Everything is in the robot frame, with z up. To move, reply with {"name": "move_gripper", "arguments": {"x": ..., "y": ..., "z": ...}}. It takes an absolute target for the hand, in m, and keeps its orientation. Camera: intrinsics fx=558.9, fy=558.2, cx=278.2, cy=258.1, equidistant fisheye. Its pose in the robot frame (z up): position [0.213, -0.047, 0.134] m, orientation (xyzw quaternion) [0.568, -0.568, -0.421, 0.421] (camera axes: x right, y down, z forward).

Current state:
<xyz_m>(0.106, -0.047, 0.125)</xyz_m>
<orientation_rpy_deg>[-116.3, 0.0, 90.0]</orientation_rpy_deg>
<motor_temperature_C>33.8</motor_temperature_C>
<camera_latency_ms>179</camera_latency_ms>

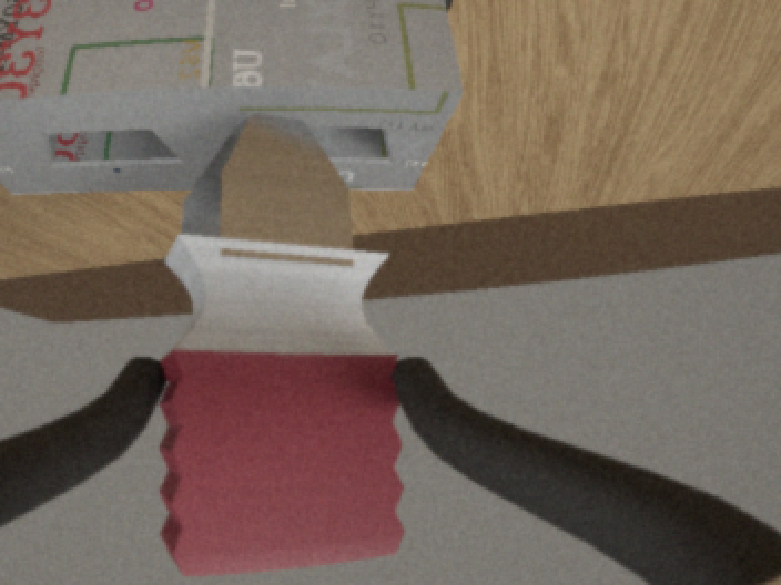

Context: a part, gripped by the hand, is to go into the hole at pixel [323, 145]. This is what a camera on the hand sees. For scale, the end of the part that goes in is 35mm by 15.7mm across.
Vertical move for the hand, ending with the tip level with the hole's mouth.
{"name": "move_gripper", "arguments": {"x": 0.106, "y": -0.047, "z": 0.121}}

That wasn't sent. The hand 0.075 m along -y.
{"name": "move_gripper", "arguments": {"x": 0.106, "y": -0.122, "z": 0.125}}
